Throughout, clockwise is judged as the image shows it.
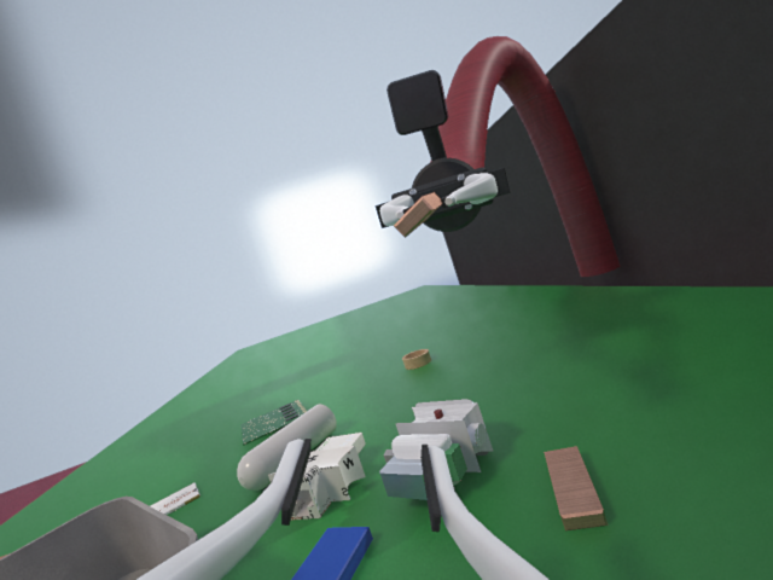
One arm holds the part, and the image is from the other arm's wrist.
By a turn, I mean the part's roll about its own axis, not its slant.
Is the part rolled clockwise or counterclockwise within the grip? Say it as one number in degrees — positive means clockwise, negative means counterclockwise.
-29
